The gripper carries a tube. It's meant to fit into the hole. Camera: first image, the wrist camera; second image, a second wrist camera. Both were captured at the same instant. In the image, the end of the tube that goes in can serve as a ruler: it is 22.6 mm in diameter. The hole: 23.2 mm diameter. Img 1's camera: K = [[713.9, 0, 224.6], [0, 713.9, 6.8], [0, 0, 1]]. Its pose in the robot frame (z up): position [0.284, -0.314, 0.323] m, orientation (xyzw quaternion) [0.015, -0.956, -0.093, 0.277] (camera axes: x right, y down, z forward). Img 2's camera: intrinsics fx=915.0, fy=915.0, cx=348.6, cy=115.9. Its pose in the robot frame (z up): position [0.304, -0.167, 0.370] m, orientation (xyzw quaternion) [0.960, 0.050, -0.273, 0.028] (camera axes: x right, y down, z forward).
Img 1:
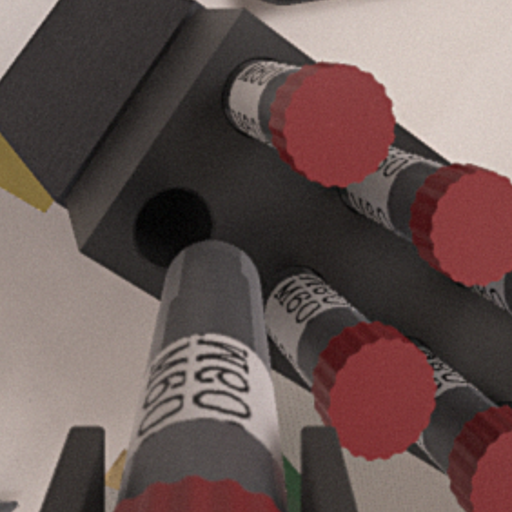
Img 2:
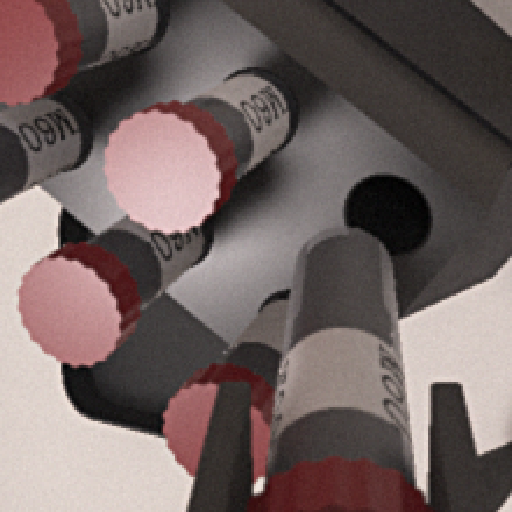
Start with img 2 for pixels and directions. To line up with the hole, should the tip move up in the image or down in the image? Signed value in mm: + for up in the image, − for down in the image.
-2
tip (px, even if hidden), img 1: (212, 286)
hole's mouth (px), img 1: (174, 229)
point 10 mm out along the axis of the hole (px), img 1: (182, 239)
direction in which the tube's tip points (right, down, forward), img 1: [0.00, 0.00, 1.00]
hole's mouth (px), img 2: (387, 217)
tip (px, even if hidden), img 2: (343, 271)
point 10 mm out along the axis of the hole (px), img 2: (377, 230)
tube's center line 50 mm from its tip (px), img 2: (341, 388)
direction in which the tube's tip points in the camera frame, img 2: [0.00, -0.25, 0.97]
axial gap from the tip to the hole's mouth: 41 mm
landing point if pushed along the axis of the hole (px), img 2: (386, 210)
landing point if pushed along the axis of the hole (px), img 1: (175, 235)

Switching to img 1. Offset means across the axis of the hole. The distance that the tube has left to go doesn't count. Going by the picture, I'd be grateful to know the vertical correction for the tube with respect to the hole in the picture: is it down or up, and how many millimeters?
Up, 2 mm

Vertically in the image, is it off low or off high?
Low
